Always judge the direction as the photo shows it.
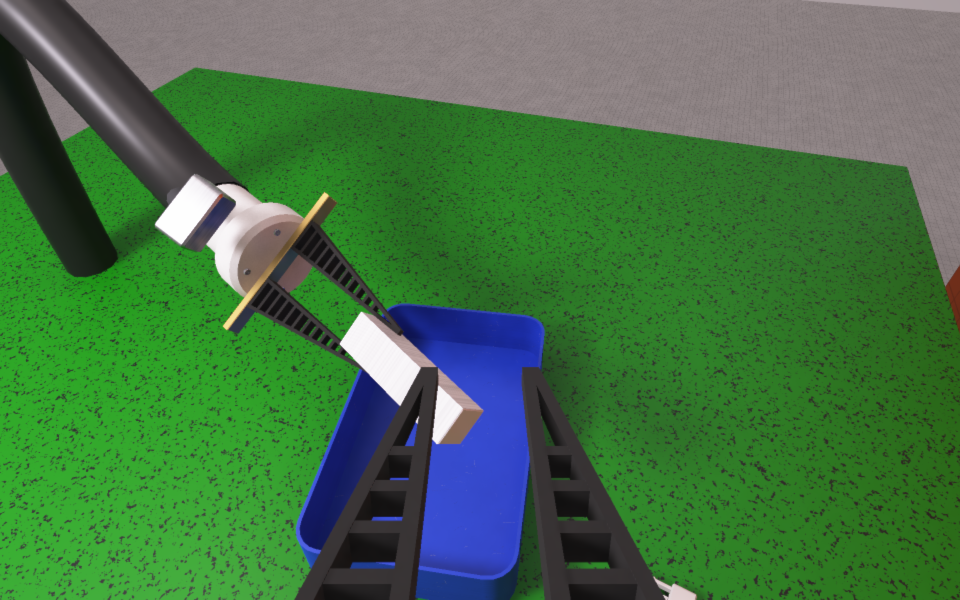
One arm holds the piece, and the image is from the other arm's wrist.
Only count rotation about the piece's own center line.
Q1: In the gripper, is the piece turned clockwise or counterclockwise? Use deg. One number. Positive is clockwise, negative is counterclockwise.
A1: -9
